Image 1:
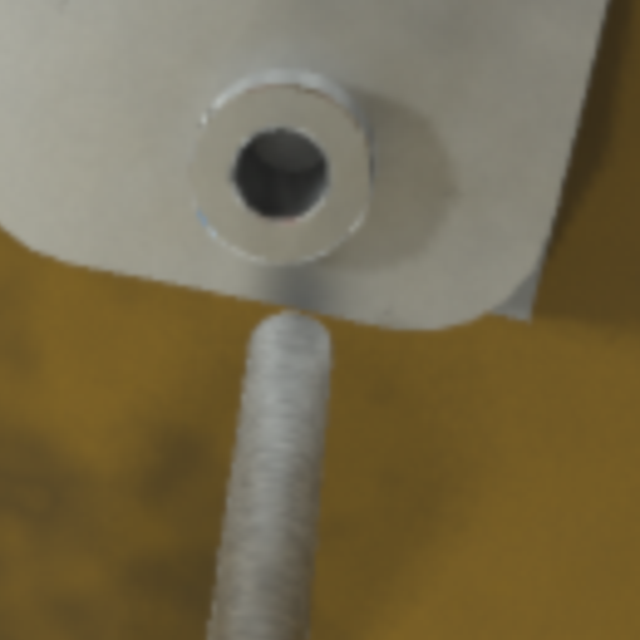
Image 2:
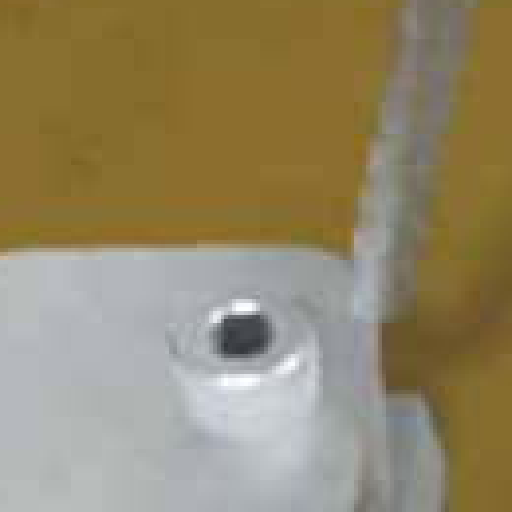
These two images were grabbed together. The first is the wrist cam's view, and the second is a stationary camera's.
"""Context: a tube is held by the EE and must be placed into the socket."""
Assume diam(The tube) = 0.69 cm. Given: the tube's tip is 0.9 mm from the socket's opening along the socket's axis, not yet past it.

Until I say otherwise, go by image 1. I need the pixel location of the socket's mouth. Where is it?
[280, 175]

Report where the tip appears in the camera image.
[290, 349]

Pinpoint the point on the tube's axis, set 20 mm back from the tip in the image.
[277, 467]

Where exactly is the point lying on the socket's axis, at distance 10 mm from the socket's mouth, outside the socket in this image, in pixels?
[274, 198]

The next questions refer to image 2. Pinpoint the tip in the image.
[376, 299]

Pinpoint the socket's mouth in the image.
[241, 331]

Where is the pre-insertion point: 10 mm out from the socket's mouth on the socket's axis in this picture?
[231, 261]

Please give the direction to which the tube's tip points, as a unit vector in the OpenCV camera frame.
[-0.06, 0.71, 0.70]

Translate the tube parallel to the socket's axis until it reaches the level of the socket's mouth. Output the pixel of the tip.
[376, 305]

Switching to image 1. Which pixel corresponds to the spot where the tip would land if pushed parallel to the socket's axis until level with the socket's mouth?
[291, 347]

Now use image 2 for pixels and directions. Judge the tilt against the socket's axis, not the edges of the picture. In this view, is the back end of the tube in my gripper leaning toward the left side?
No

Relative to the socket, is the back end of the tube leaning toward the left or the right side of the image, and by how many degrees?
Toward the right side, 12 degrees

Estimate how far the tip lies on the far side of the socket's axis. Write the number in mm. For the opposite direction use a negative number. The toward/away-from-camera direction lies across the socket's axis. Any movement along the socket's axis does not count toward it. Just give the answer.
1.5

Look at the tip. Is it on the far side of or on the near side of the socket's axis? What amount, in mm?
1.5 mm to the far side

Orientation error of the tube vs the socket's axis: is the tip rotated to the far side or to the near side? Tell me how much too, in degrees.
0 deg
